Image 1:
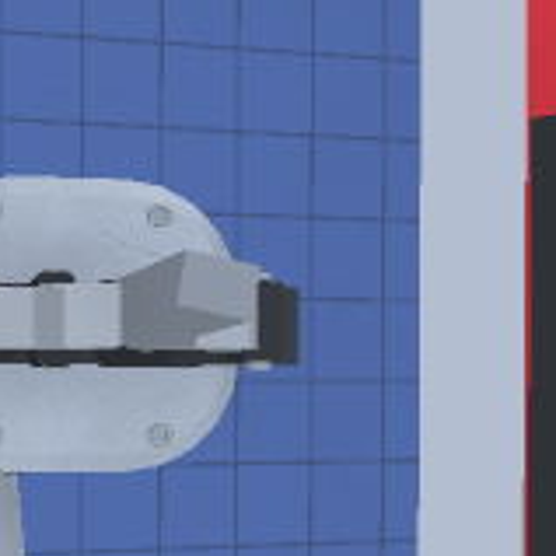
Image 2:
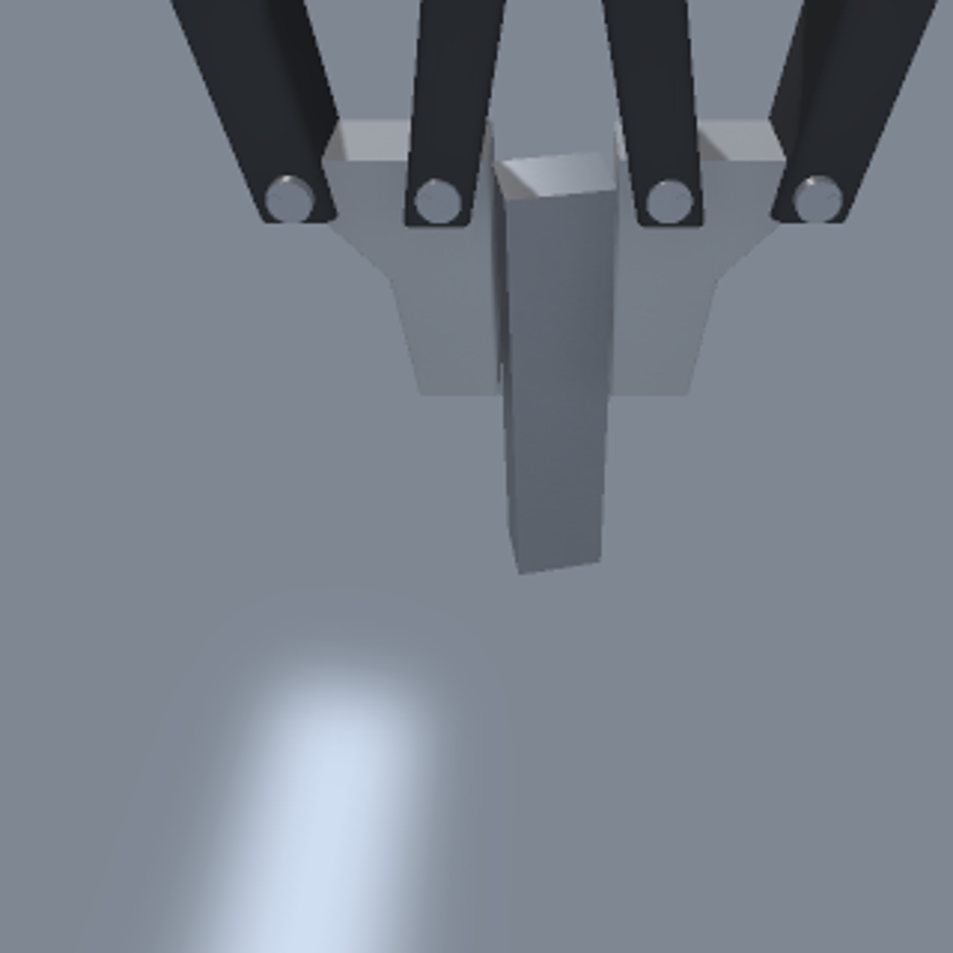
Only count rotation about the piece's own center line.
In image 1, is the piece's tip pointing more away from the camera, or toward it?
toward

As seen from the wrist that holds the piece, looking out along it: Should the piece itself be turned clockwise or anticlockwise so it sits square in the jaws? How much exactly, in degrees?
clockwise, 11.6°
